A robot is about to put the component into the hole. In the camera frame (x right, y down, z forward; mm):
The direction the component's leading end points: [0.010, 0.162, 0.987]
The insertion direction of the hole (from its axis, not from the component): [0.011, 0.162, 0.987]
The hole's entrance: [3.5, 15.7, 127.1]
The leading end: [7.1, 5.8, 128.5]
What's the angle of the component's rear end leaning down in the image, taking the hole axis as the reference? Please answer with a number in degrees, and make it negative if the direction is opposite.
0
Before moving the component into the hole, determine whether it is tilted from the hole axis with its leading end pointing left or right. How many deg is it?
0°
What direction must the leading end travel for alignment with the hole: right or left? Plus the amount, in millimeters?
Left, 3.5 mm
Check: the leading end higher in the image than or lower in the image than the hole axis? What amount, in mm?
Higher, 10.0 mm
